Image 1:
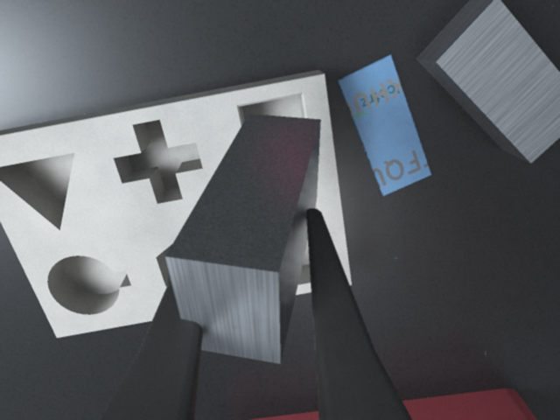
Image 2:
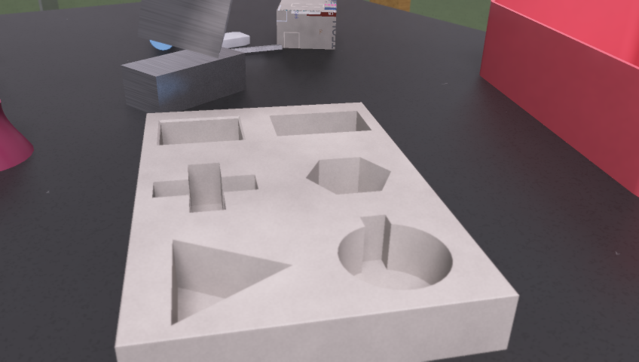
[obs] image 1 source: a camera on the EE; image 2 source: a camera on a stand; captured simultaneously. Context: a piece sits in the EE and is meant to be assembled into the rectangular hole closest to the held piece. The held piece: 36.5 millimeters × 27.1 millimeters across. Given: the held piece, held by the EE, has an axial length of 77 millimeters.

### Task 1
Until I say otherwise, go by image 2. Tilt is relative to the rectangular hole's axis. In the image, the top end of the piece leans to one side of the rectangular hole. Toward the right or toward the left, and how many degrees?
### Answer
Toward the right, 12°
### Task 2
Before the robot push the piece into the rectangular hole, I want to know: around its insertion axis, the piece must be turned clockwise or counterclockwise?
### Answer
Counterclockwise
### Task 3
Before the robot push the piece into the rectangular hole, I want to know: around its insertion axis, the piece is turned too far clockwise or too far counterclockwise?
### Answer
Too far clockwise
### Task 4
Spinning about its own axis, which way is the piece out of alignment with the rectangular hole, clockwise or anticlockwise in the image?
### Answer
It's out clockwise.
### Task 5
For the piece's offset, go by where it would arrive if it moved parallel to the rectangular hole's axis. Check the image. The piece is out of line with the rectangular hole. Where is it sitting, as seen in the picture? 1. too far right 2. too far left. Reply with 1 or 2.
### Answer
2
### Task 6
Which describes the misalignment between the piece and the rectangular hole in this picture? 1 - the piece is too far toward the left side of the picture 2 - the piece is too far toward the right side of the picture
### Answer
1
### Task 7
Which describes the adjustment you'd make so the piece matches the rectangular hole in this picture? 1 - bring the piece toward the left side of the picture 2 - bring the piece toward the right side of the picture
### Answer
2
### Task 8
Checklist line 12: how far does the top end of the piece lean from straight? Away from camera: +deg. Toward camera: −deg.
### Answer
-17°
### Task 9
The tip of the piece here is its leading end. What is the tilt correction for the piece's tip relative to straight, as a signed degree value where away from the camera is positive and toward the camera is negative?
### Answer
-17°
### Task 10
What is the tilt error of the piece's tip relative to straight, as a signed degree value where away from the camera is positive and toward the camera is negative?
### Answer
+17°
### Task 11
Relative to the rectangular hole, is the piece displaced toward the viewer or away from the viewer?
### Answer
Away from the viewer
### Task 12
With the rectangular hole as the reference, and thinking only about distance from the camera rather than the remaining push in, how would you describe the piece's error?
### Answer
Further from the camera than the target
